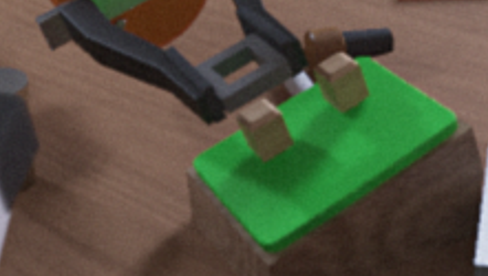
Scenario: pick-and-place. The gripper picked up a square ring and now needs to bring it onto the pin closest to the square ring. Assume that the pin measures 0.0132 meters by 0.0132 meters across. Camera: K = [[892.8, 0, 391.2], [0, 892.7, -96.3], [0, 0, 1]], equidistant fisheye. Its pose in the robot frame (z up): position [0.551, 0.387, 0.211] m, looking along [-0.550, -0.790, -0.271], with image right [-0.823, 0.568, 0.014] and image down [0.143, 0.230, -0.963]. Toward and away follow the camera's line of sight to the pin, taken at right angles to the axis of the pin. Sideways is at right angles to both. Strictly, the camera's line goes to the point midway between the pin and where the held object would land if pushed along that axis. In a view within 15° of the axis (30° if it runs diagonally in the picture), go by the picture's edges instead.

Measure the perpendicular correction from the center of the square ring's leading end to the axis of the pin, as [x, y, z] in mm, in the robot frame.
[0.7, 0.3, -0.2]
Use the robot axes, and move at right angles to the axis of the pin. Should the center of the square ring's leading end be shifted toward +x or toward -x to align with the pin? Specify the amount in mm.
+x, 0.7 mm
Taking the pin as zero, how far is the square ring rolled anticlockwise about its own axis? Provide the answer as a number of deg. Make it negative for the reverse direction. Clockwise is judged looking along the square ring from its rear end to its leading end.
0.0
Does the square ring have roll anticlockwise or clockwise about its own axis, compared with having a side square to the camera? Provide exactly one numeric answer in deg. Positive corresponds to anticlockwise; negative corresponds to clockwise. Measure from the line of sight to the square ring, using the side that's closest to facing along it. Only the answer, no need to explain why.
14.6
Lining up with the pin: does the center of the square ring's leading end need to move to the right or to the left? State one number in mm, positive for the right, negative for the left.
-0.6
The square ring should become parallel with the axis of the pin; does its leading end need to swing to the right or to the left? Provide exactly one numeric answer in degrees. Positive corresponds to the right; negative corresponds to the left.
0.2
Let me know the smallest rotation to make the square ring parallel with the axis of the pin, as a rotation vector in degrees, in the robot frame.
[0, 0, 0]
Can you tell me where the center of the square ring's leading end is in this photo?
(244, 80)
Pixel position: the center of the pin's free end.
(256, 111)
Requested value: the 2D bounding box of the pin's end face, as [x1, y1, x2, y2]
[240, 99, 272, 123]
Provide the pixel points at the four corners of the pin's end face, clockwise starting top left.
(240, 112), (261, 99), (272, 110), (251, 123)
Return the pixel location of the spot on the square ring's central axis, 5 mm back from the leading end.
(240, 69)
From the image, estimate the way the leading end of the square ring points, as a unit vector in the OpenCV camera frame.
[0.24, 0.87, 0.43]
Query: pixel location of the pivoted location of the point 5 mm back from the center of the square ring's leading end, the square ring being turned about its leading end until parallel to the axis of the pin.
(240, 69)
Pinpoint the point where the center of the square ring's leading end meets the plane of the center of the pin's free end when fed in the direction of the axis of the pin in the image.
(257, 109)
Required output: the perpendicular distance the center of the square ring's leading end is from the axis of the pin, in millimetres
0.8 mm
